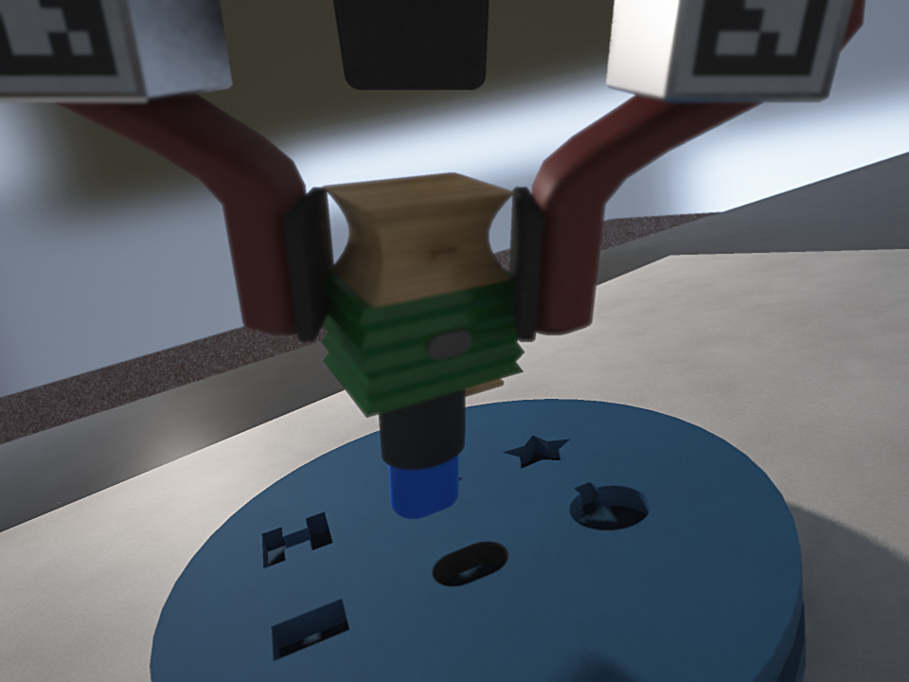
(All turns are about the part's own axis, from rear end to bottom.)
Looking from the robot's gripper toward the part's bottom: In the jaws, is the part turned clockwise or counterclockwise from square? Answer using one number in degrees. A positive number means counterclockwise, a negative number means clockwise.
+29.3
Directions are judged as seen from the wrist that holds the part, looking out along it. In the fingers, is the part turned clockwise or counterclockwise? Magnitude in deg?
29.3° counterclockwise
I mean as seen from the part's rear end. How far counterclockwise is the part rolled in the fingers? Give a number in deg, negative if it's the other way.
+29.3
